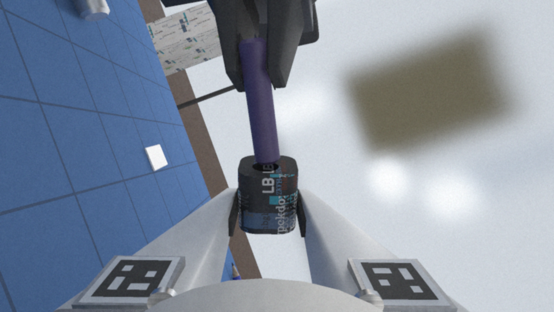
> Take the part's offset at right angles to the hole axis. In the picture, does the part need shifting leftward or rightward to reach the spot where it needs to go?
It needs shifting leftward.
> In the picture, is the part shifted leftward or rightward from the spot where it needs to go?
It's shifted rightward.
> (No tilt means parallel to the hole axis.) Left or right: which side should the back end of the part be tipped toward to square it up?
Right
